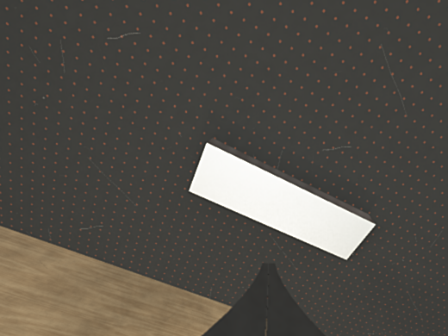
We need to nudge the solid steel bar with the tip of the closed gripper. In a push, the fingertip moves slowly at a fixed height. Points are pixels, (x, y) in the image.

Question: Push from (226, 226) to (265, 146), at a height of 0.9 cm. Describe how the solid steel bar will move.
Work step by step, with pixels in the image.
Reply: In the image, it goes mostly up.
The center of mass is at (284, 203).
The push's line passes left of the center of mass.
Pushing up, left of the center of mass, turns it clockwise.
Answer: It slides, and turns clockwise by about 40° (seen from above).
